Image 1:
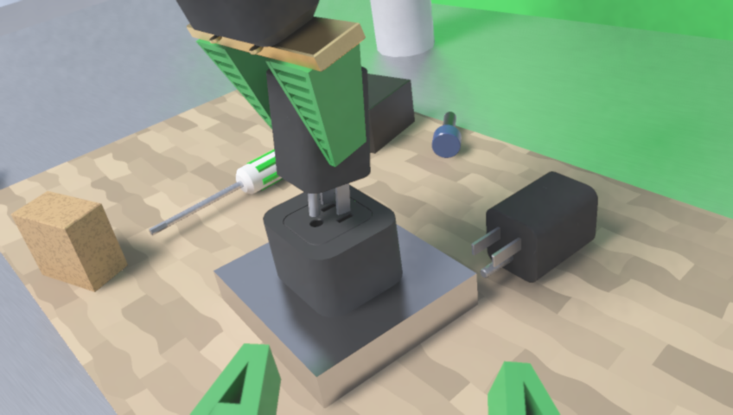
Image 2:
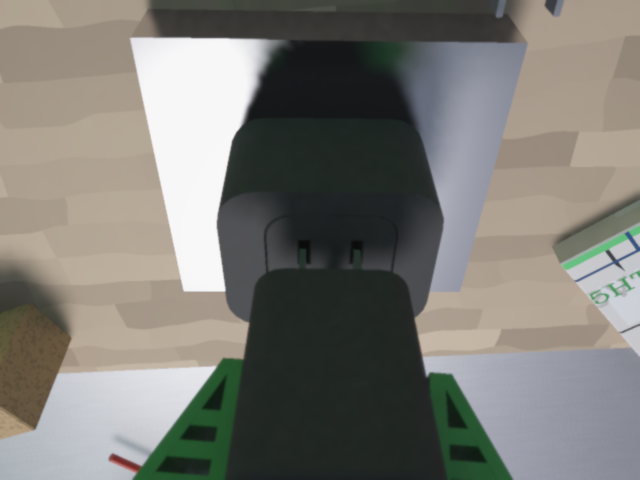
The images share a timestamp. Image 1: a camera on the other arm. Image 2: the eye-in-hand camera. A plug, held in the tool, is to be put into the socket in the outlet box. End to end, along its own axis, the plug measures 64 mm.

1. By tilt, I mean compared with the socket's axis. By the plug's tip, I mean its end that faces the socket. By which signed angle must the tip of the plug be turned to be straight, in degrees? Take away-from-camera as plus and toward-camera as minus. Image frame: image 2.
-8°
